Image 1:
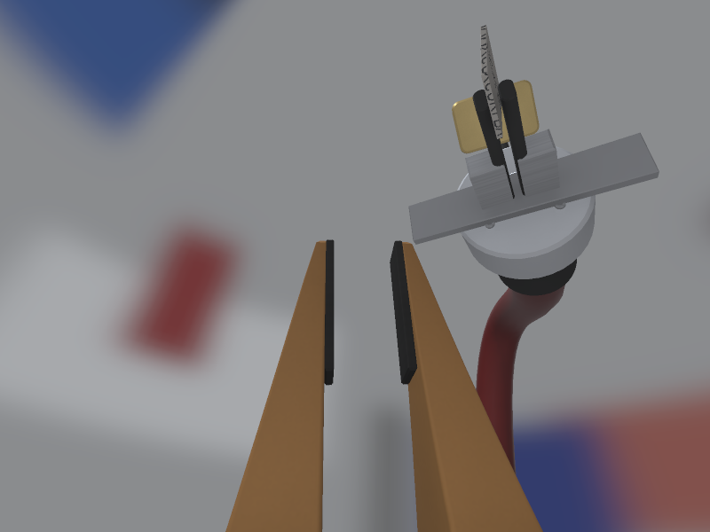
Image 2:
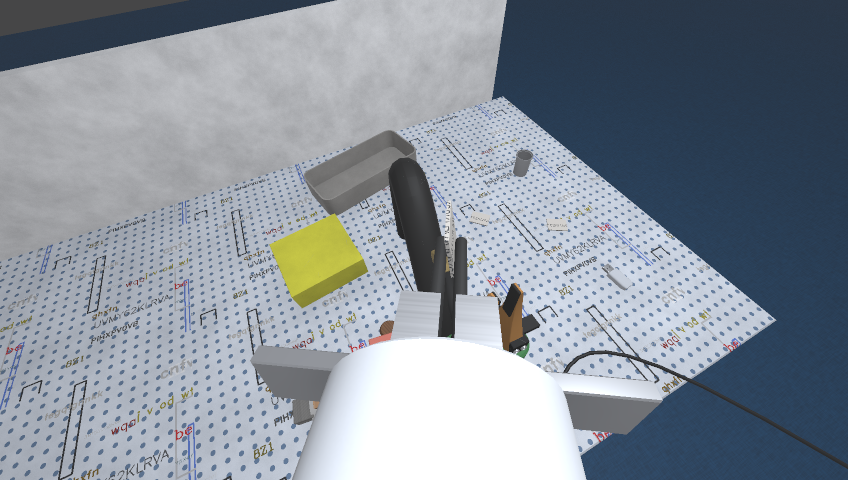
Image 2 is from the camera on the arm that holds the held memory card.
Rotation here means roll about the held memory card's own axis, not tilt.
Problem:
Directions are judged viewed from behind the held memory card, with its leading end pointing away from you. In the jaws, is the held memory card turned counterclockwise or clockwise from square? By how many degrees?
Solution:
counterclockwise, 9°
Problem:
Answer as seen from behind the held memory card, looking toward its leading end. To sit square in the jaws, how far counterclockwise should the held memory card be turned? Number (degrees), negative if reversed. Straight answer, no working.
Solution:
-9
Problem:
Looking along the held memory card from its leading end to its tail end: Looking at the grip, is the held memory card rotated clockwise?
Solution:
yes
